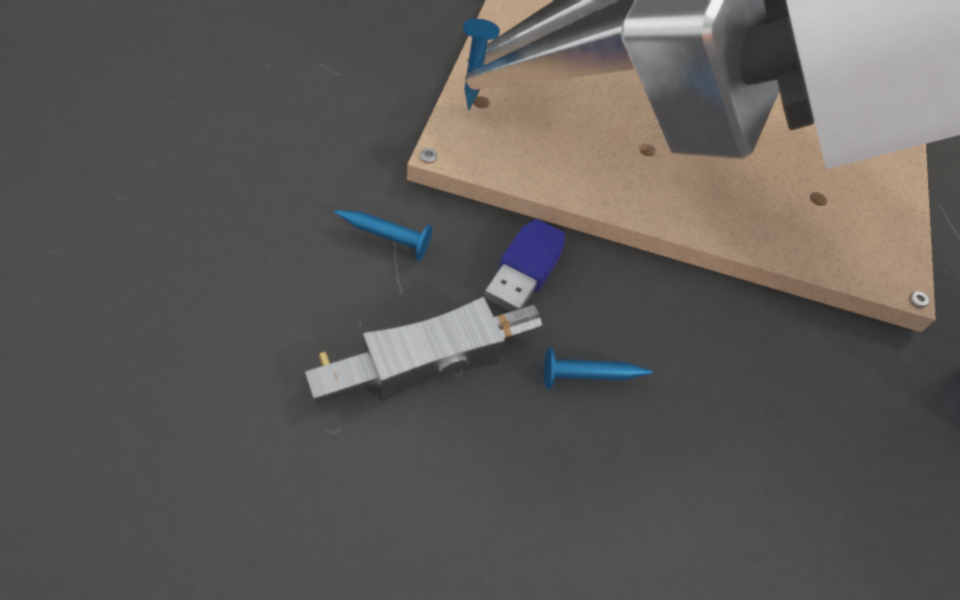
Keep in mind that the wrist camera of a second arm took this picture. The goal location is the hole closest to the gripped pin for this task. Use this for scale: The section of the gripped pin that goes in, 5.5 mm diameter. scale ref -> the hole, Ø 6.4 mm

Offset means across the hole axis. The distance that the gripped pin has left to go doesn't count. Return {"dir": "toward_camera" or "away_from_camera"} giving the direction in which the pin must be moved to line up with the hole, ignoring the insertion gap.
{"dir": "away_from_camera"}
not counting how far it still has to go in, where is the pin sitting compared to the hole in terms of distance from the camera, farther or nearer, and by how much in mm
nearer, 5.5 mm
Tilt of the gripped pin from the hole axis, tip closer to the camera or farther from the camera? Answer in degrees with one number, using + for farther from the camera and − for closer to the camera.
-10
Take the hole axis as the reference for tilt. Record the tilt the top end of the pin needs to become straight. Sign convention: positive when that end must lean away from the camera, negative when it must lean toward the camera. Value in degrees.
-10°
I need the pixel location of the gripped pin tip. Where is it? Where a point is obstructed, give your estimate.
(468, 110)
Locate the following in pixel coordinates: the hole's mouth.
(481, 102)
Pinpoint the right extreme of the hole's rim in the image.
(490, 103)
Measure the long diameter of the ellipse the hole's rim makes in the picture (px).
18 px
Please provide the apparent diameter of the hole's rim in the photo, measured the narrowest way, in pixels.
12 px
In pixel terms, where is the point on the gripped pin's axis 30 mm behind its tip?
(481, 31)
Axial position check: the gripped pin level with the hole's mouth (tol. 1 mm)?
Yes
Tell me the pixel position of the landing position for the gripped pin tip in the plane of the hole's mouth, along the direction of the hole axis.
(468, 111)
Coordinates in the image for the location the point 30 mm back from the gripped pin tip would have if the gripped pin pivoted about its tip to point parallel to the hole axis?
(477, 40)
